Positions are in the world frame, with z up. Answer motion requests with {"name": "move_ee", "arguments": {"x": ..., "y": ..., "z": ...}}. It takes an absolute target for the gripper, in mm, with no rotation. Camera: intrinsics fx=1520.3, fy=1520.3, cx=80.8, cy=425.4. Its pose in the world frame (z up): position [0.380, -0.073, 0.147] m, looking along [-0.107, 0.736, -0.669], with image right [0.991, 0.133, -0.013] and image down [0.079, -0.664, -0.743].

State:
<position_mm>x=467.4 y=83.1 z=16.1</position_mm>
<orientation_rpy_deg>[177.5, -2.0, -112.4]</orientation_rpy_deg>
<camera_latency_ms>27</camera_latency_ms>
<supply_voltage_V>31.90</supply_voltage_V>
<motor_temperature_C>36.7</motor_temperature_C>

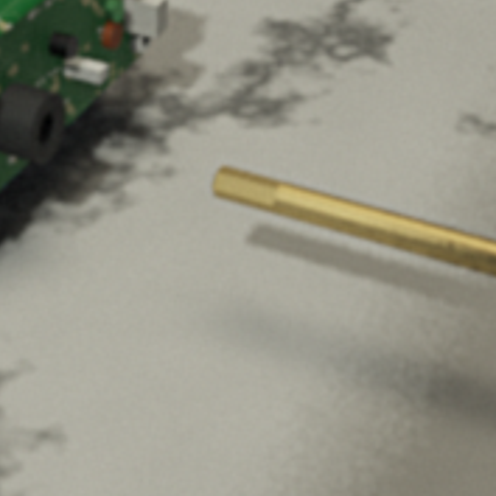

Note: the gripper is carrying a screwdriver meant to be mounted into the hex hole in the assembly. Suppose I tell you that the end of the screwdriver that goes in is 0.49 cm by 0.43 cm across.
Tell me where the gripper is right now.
x=467.4 y=83.1 z=16.1
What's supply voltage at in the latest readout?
31.90 V
